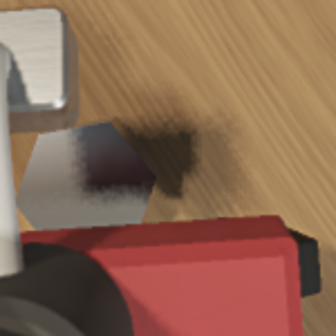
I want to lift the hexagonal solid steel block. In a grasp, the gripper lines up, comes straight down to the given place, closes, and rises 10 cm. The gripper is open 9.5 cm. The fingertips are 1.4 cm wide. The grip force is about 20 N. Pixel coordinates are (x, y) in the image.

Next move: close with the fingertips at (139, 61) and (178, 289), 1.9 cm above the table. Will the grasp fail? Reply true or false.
true
